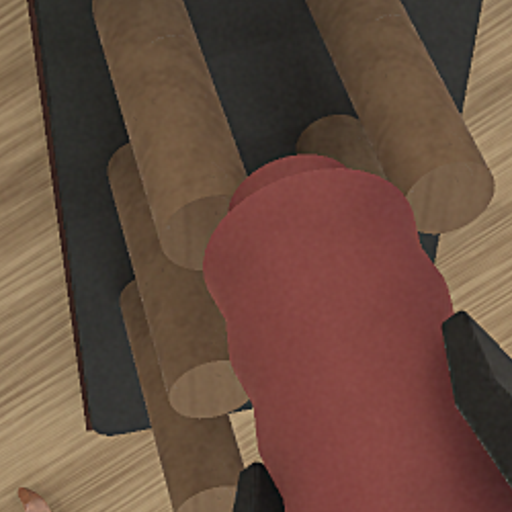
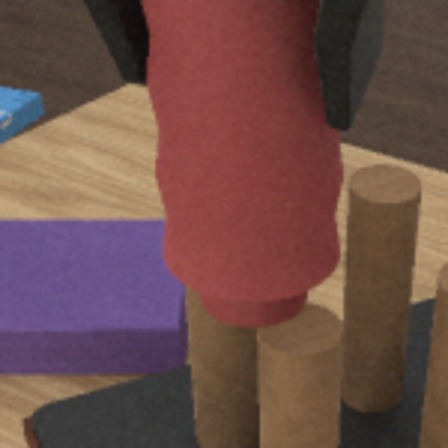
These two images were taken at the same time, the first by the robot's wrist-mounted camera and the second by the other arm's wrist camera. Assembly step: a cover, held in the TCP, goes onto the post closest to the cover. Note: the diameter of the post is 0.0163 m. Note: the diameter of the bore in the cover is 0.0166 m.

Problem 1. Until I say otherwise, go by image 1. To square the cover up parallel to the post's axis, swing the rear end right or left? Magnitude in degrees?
0 degrees
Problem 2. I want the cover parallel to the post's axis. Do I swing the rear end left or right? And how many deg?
0 degrees
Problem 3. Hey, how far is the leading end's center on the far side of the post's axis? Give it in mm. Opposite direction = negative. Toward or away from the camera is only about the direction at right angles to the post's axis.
-1
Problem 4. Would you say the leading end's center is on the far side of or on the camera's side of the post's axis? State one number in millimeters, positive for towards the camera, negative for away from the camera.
1
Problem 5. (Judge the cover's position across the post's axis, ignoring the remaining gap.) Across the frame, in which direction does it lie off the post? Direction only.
right
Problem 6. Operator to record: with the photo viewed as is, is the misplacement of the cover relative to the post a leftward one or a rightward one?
Rightward
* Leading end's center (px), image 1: [293, 204]
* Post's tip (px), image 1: [212, 233]
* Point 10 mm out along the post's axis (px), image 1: [227, 279]
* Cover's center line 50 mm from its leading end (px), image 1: [391, 457]
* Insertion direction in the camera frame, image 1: [-0.34, -0.75, 0.56]
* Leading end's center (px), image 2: [253, 295]
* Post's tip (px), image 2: [300, 327]
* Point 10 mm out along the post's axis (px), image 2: [300, 283]
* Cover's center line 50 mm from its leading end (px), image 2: [246, 39]
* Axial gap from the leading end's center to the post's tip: 0 mm
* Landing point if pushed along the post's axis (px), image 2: [253, 296]
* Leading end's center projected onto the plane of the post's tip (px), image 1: [292, 203]
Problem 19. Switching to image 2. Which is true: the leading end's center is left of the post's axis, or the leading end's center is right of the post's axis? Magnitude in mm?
Left, 9 mm
